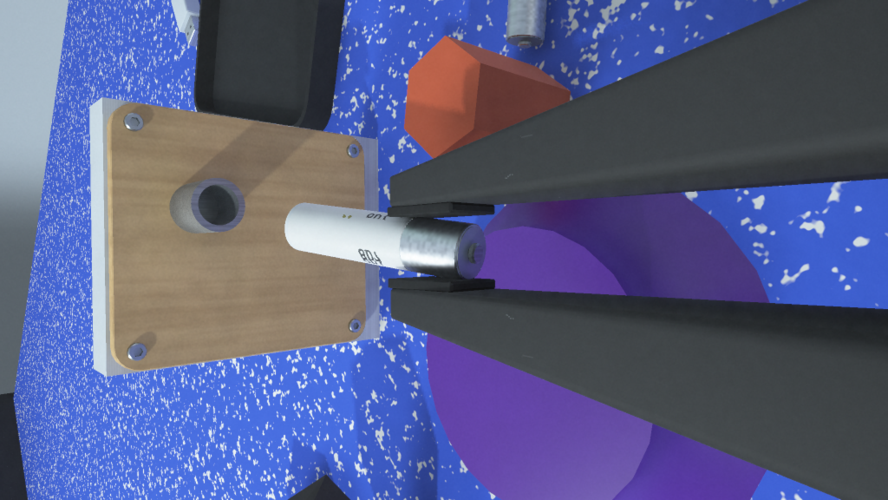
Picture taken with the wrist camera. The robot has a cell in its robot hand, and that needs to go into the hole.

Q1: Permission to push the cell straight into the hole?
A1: No. Tilt the cell's rear end 9.2 degrees up in the image and 11.7 degrees closer to the camera, pivoting on its tip. Shift the cell 7 mm up in the image and 1 mm closer to the camera. Then push it straight in.
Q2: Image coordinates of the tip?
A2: [302, 226]
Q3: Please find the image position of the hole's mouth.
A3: [219, 204]
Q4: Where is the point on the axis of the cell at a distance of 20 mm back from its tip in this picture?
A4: [370, 237]
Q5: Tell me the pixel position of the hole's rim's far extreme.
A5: [238, 203]
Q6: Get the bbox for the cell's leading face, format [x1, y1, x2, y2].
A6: [284, 203, 319, 249]
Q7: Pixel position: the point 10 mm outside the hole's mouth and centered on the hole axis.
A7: [234, 202]
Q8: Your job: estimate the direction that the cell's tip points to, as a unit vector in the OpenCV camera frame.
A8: [-0.83, -0.13, 0.54]
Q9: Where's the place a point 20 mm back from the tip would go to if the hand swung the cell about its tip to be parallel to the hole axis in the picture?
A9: [354, 223]
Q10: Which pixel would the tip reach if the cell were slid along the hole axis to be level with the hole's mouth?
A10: [226, 231]
